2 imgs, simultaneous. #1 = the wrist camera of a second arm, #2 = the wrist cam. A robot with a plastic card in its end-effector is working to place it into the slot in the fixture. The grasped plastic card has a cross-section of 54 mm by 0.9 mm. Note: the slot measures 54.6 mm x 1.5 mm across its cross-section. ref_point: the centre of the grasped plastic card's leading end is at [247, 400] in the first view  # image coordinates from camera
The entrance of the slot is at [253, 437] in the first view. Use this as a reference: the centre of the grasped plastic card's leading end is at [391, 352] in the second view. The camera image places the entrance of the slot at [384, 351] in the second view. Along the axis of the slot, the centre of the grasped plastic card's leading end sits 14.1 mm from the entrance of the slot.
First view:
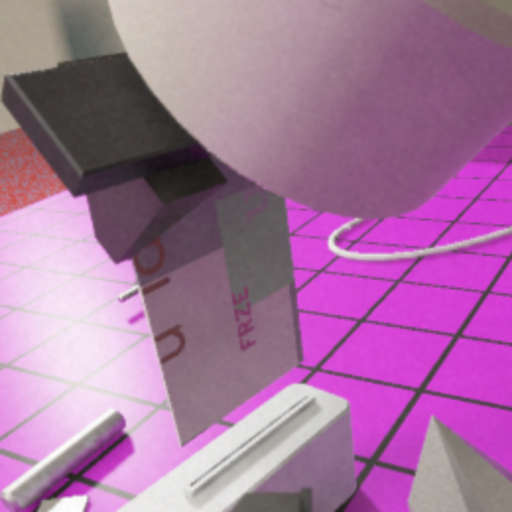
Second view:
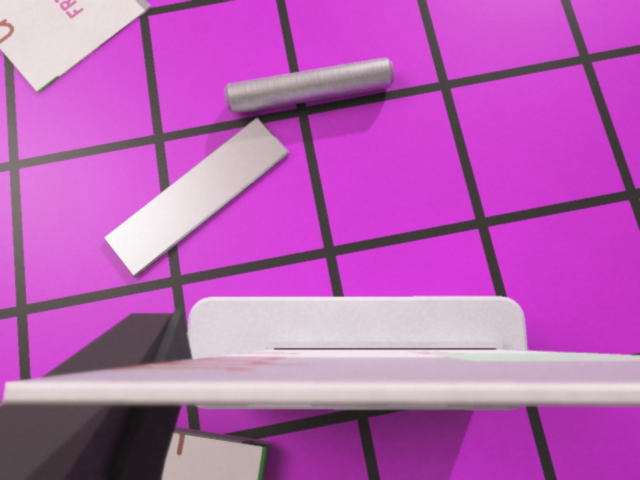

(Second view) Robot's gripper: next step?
It's lined up and straight, so guide it straight in.
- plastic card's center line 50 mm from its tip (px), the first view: [219, 244]
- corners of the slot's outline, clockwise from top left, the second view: [277, 347], [493, 347], [493, 354], [277, 354]
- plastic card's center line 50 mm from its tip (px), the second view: [443, 361]
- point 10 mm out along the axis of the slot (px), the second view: [389, 351]
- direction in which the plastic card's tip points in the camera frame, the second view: [0.03, 0.21, 0.98]
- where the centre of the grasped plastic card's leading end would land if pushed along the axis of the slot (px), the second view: [384, 351]
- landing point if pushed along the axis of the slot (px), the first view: [253, 437]
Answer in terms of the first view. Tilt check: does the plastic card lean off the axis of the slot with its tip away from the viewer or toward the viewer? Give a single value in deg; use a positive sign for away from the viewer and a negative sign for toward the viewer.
0
